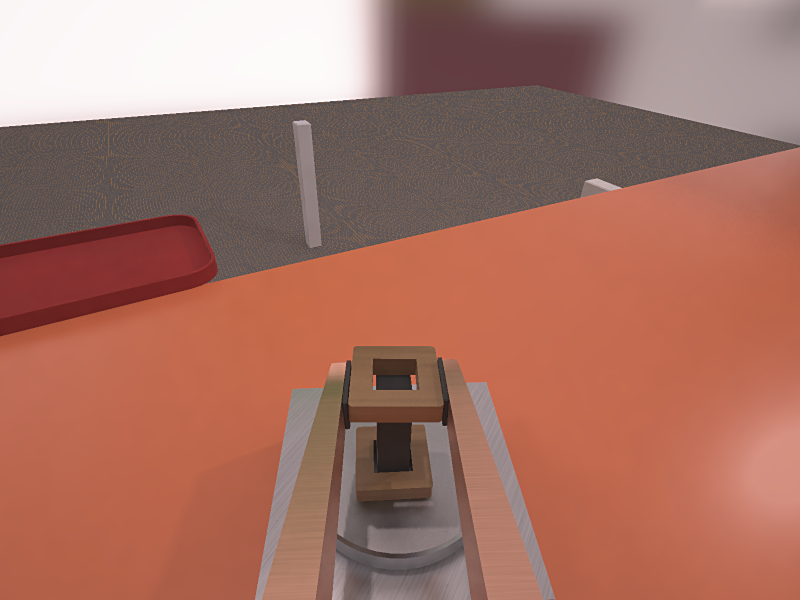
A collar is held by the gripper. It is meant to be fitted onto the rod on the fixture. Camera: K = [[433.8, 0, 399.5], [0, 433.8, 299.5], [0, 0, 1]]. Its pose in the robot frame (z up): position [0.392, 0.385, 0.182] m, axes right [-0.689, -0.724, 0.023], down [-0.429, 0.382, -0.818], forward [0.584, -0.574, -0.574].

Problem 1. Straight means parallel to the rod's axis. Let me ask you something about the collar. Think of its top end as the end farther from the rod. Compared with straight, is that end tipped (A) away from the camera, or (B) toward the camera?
A
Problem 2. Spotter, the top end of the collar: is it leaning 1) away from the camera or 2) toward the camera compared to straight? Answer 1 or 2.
1
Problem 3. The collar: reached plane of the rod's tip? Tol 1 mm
yes
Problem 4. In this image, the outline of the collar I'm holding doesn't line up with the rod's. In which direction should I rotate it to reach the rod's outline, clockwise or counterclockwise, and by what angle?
Counterclockwise, 2°.
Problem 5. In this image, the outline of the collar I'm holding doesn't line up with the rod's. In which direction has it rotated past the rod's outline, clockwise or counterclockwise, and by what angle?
Clockwise, 2°.
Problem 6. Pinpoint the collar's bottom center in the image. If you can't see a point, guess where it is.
[394, 390]
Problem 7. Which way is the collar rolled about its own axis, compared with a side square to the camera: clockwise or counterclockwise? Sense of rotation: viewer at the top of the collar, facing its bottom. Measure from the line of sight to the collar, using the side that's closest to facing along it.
counterclockwise
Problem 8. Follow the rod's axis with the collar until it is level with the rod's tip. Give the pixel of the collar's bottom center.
[394, 392]
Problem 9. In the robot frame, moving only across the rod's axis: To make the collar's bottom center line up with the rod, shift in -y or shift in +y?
-y
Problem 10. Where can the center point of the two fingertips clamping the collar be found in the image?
[394, 371]
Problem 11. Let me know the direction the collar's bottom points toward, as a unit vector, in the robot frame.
[-0.03, 0.04, -1.00]
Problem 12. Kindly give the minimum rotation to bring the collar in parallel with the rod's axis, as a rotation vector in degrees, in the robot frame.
[-2, -2, 0]
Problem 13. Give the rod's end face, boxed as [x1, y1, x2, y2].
[375, 372, 413, 399]
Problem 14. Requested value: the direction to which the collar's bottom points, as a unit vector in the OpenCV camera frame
[-0.03, 0.84, 0.54]
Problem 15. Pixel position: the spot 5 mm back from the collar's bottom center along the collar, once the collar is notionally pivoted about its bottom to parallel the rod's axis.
[394, 378]
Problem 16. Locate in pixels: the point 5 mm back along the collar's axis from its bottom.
[395, 377]
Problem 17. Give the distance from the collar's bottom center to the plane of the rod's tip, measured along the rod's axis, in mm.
0.9 mm
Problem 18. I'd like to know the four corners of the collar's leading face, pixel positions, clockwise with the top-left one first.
[354, 361], [433, 362], [442, 423], [348, 423]
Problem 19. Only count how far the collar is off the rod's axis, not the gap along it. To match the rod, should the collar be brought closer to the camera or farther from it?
Farther
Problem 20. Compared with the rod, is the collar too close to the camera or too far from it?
Too close
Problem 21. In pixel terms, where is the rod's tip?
[394, 385]
